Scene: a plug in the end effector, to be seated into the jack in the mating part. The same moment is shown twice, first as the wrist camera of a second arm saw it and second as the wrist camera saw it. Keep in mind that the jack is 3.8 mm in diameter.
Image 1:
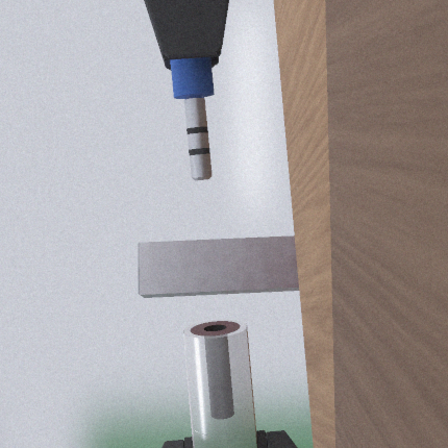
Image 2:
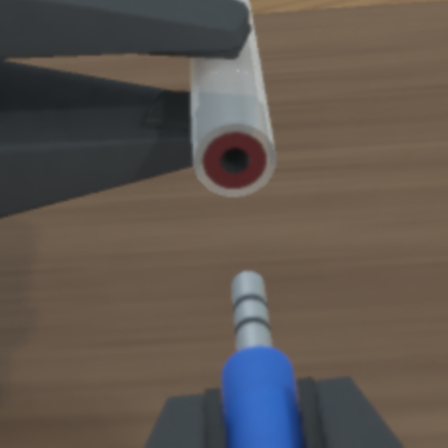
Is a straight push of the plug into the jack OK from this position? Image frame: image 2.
Yes. It's lined up and straight, so push it straight in.
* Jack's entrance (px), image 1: (215,328)
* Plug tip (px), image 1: (202,179)
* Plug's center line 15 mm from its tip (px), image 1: (193,90)
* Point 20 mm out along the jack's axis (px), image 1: (204,206)
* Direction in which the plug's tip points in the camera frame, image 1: [0.10, 0.99, -0.03]
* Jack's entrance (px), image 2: (234,160)
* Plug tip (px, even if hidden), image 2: (247,282)
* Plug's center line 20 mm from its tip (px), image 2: (262,423)
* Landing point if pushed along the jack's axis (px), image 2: (234,160)
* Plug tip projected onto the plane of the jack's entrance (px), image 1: (215,328)
